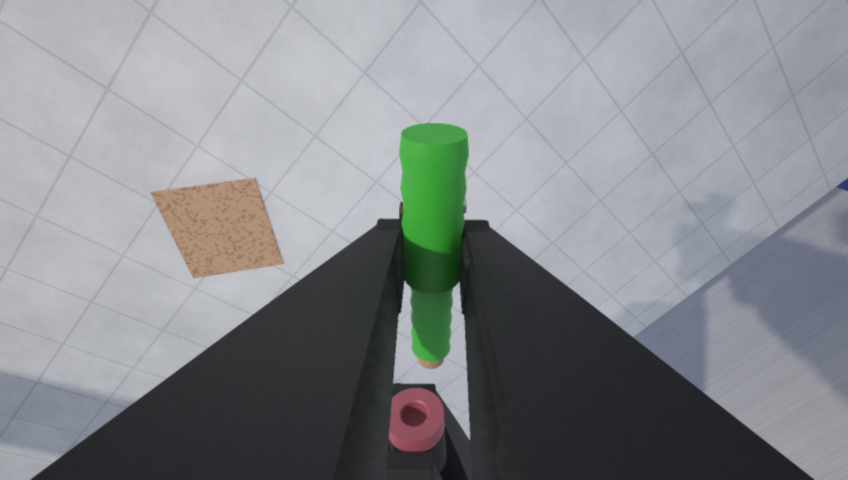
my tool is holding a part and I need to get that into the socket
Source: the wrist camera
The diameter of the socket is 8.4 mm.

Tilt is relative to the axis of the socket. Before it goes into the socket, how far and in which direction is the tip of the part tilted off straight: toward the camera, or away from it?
2.2° away from the camera

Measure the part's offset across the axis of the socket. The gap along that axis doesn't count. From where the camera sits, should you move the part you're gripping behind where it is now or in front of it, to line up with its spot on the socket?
Behind

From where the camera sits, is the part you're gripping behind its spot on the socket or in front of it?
In front

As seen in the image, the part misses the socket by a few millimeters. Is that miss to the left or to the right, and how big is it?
To the right, 6.3 mm

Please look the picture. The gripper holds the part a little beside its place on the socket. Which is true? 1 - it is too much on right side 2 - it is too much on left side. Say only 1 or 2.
1

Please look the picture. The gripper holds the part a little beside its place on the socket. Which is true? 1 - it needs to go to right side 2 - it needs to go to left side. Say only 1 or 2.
2

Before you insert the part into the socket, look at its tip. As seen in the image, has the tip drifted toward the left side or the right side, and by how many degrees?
The left side, 3.3 degrees

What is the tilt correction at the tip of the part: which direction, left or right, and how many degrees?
Right, 3.3°
